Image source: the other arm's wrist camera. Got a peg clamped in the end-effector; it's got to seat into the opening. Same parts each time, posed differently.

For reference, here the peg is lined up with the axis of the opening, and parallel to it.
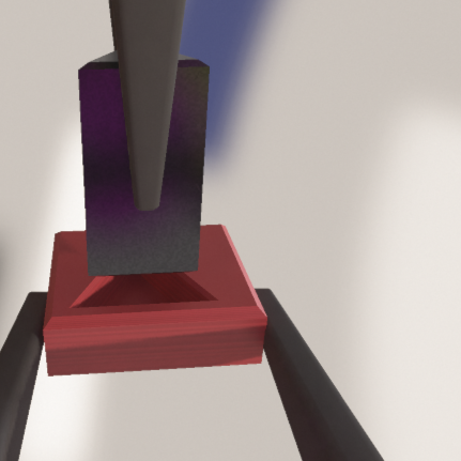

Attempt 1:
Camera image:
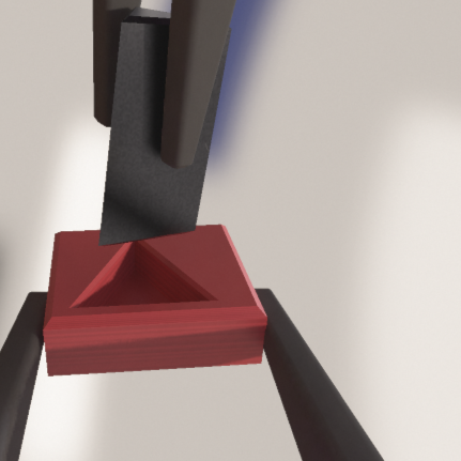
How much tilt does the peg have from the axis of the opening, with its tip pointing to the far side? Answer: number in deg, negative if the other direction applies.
-3
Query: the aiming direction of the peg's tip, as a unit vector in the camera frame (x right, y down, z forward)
[-0.11, 0.93, 0.35]

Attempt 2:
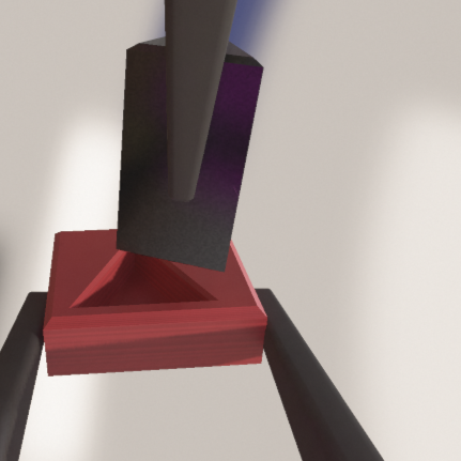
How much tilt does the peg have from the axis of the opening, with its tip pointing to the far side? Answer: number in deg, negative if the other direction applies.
5
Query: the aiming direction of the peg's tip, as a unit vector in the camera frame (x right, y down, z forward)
[-0.05, 0.88, 0.48]

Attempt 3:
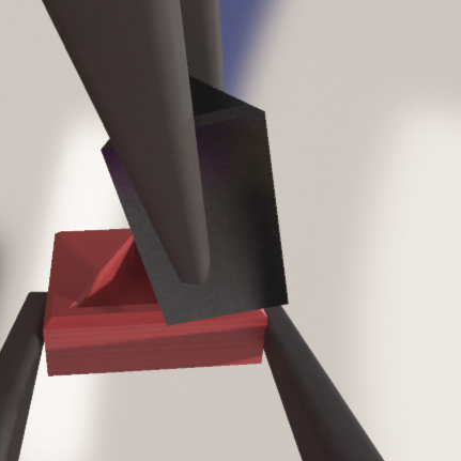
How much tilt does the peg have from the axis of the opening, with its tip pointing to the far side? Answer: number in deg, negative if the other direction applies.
15
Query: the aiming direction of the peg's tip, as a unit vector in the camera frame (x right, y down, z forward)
[0.26, 0.77, 0.58]

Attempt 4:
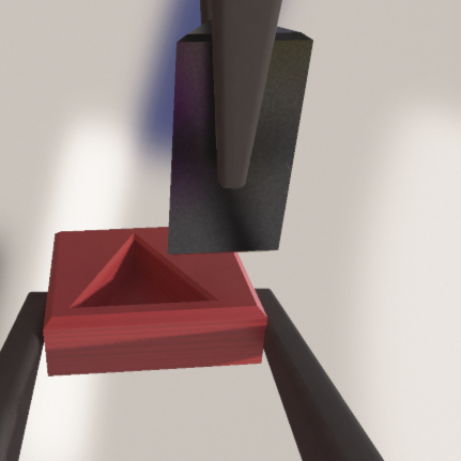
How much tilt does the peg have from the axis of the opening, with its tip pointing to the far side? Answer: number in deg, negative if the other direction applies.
3
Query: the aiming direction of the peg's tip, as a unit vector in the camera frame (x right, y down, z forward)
[0.00, 0.89, 0.45]

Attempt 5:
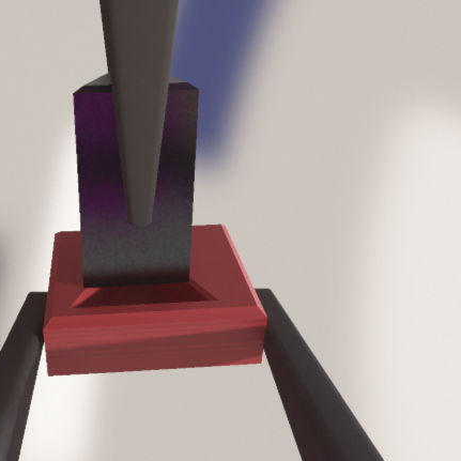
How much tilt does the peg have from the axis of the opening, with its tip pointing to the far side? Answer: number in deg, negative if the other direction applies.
0
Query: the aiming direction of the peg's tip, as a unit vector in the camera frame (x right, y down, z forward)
[0.01, 0.92, 0.40]

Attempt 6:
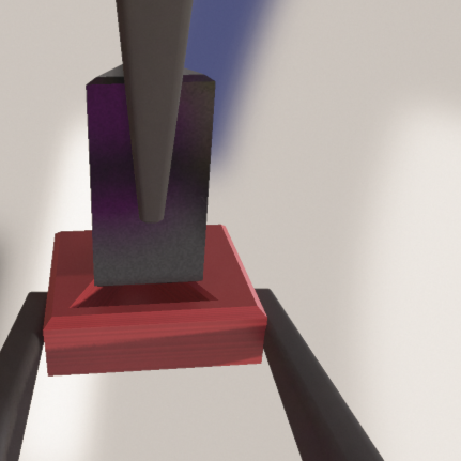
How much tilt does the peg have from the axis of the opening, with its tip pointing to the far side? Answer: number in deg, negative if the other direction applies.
0
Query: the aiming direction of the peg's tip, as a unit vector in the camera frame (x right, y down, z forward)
[0.01, 0.92, 0.40]

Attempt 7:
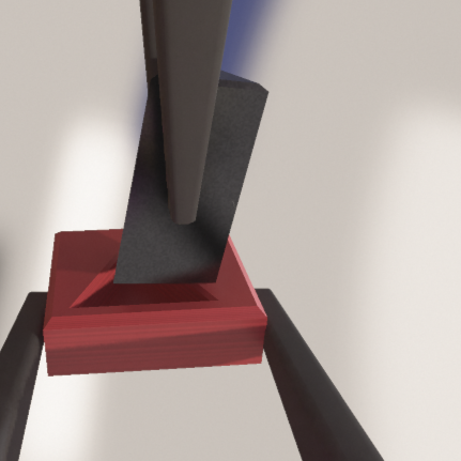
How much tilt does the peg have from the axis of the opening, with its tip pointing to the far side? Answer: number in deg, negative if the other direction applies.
-2
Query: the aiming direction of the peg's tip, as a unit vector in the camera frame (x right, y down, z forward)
[-0.16, 0.91, 0.38]
